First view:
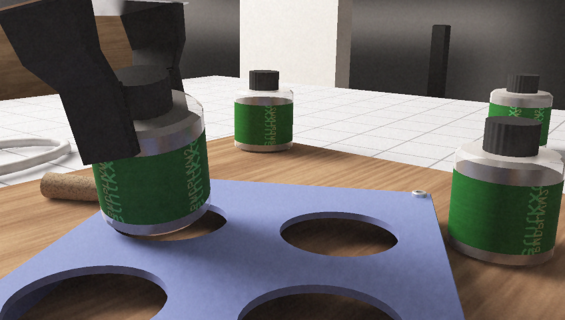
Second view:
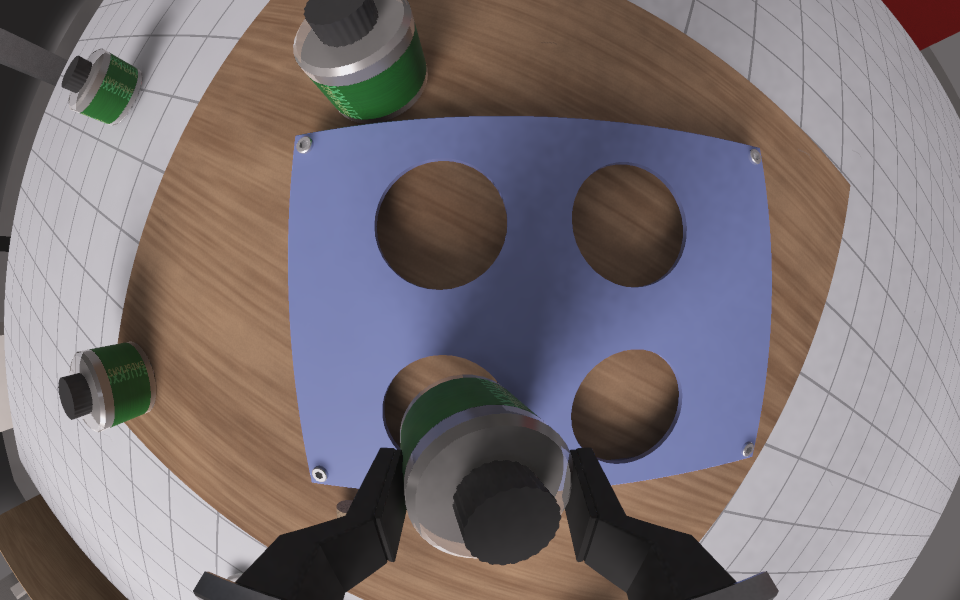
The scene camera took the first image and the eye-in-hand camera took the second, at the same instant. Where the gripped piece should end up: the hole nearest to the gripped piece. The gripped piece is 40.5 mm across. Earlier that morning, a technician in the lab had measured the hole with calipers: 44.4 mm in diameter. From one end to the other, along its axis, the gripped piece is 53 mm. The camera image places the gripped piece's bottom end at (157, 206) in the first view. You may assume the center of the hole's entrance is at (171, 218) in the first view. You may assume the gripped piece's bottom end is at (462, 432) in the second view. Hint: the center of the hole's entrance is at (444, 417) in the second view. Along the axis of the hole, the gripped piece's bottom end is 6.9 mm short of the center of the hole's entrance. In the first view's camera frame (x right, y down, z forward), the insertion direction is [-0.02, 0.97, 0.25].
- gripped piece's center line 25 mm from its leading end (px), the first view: (149, 148)
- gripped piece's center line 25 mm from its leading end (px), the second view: (480, 467)
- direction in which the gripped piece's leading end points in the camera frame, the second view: [-0.25, -0.04, 0.97]
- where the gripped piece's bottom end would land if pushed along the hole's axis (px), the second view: (463, 424)
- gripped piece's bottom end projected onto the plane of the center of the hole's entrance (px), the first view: (158, 223)

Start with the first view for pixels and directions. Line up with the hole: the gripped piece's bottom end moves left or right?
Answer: right

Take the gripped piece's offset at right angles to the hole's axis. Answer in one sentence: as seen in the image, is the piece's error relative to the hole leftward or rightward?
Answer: Its error is leftward.

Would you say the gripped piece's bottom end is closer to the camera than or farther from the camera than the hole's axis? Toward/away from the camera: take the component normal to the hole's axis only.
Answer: closer

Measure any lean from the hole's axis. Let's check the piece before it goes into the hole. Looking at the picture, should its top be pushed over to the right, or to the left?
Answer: Right

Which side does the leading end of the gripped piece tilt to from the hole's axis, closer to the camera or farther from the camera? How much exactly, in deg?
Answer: 13.7° farther

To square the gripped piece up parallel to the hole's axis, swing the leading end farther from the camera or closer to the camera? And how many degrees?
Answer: 13.7° closer

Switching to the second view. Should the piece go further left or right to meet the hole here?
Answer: left

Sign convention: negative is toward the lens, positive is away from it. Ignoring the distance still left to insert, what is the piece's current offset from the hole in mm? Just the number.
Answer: 1.0
